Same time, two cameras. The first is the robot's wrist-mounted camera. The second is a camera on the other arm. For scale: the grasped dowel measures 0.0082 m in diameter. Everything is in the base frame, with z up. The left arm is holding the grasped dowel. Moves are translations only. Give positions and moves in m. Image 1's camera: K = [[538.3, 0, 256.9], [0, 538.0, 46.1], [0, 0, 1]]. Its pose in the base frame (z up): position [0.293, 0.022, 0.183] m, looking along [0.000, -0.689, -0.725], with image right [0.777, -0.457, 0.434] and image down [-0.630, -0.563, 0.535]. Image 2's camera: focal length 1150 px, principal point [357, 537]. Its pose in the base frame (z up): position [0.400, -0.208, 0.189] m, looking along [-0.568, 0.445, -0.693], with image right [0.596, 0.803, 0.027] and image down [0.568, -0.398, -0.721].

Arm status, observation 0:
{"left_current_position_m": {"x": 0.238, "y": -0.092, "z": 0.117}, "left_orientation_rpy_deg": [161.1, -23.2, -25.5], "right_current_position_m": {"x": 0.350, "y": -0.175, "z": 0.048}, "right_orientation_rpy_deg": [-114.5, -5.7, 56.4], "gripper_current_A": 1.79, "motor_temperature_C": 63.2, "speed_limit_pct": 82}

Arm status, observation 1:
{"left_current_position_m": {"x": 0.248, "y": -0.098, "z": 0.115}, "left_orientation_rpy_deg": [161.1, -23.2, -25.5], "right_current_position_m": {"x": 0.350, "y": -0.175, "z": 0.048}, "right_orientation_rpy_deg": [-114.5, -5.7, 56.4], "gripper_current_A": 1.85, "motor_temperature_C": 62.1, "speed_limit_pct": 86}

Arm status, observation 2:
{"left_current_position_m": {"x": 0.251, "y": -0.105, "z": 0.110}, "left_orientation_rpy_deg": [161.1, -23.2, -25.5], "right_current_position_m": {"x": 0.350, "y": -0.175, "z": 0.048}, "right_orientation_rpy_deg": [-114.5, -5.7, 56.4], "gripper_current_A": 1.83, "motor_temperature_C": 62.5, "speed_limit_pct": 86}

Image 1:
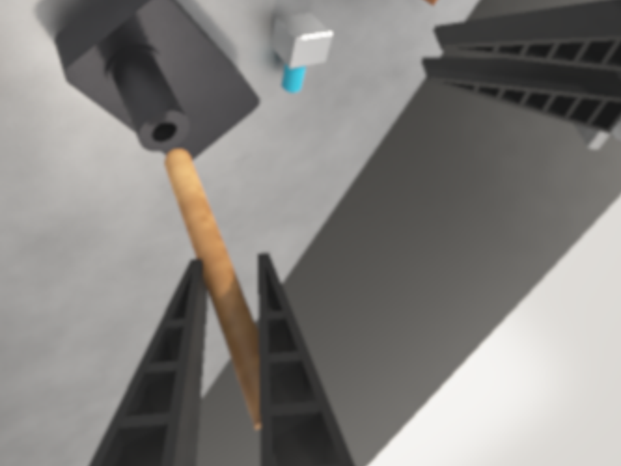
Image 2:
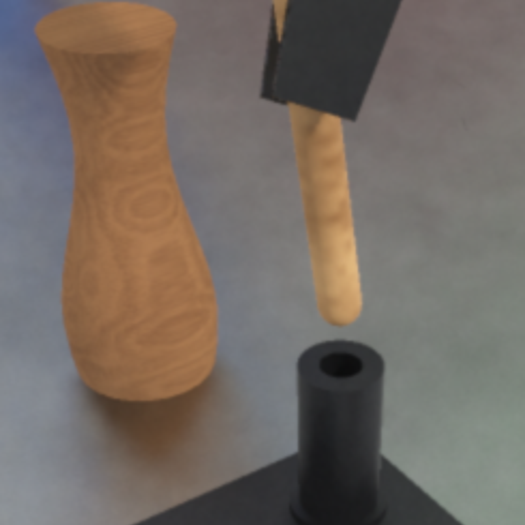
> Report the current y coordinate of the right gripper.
-0.175 m
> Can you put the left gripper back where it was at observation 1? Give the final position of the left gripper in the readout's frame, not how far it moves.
{"x": 0.248, "y": -0.098, "z": 0.115}
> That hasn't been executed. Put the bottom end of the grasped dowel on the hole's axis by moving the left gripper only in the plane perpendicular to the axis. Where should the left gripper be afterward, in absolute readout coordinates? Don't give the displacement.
{"x": 0.251, "y": -0.105, "z": 0.110}
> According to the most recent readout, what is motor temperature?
62.5 C
